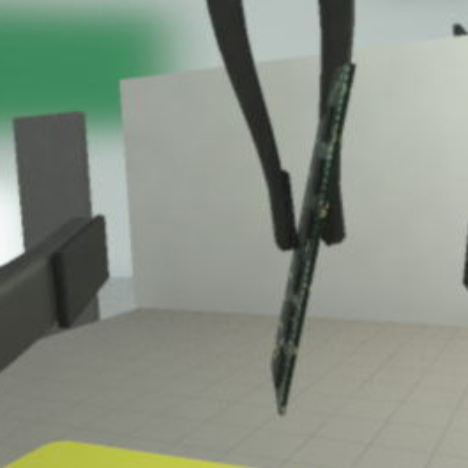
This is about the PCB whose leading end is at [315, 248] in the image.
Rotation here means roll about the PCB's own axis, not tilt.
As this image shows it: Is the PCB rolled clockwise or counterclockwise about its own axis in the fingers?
Clockwise
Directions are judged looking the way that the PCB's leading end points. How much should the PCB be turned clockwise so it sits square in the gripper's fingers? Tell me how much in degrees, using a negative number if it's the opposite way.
18
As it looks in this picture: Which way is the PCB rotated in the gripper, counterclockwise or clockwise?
Clockwise
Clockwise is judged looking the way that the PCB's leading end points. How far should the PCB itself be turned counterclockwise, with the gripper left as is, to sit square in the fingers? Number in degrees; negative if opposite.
-18
